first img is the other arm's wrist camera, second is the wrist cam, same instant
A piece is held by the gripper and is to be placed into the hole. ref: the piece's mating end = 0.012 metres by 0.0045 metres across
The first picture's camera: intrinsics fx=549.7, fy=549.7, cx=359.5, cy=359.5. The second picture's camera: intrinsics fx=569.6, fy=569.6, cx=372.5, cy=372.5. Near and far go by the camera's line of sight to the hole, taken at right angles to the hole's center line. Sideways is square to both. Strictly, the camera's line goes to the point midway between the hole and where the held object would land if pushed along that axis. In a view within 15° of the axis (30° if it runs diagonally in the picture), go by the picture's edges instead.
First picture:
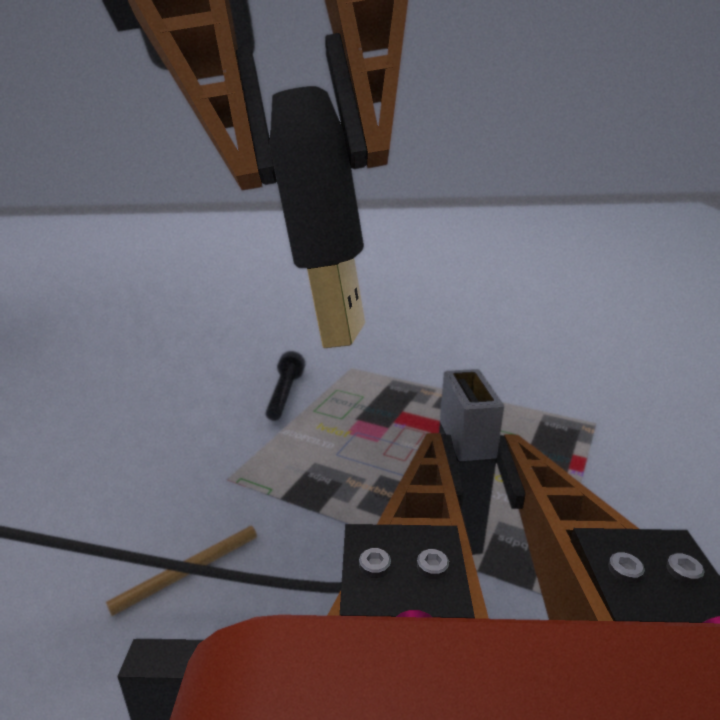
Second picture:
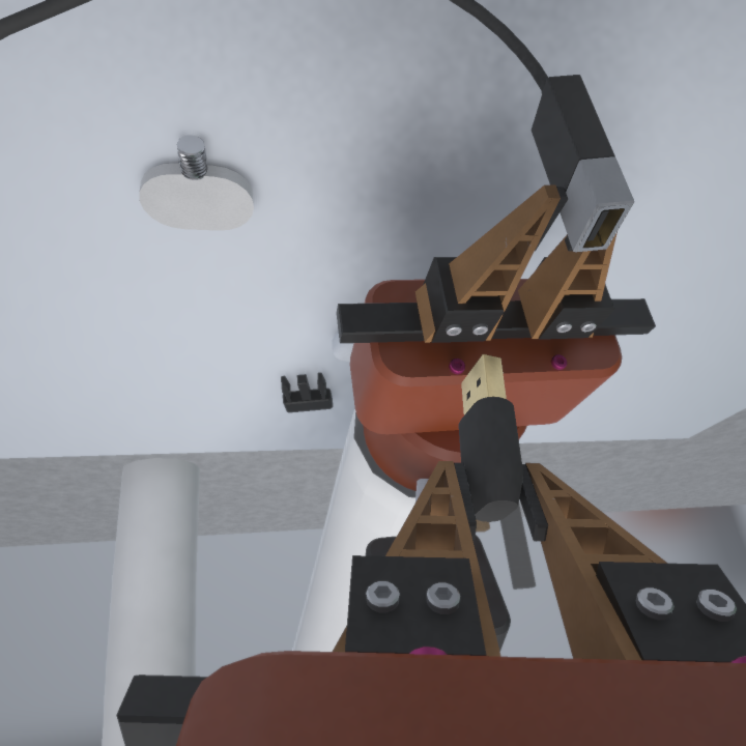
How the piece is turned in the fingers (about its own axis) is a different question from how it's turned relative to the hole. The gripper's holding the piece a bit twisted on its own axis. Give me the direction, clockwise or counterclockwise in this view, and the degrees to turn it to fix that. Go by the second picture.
Counterclockwise, 17°
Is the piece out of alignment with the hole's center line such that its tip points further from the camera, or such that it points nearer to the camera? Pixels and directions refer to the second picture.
further
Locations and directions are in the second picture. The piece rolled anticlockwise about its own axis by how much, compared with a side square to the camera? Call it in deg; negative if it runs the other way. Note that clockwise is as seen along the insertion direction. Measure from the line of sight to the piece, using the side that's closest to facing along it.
-29
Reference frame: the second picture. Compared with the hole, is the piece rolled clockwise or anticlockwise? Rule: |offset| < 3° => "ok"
clockwise
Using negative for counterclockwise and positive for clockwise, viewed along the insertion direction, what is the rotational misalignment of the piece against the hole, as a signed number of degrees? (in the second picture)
+17°
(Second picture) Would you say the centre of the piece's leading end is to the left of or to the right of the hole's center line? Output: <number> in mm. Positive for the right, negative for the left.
-34.1
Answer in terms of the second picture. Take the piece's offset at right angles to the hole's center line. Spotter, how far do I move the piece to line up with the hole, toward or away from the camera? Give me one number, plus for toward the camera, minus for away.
+6.2 mm
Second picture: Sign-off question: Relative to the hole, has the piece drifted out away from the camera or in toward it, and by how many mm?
Out away from the camera, 6.2 mm
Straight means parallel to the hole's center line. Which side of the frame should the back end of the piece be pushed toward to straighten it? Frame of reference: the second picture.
Right
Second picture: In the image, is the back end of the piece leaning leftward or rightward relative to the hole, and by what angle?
Leftward, 4°
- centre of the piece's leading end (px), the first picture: [345, 335]
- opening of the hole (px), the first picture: [472, 386]
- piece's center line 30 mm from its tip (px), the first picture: [307, 128]
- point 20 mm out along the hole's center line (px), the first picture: [482, 296]
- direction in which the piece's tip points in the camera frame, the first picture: [0.17, 0.94, 0.30]
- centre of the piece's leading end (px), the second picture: [480, 370]
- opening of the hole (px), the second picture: [602, 228]
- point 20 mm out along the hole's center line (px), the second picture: [632, 304]
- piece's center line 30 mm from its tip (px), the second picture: [493, 490]
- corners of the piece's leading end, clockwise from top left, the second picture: [483, 353], [501, 357], [478, 386], [460, 382]
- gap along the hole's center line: 22.0 mm
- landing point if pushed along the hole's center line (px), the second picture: [462, 291]
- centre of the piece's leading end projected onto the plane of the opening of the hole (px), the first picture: [346, 452]
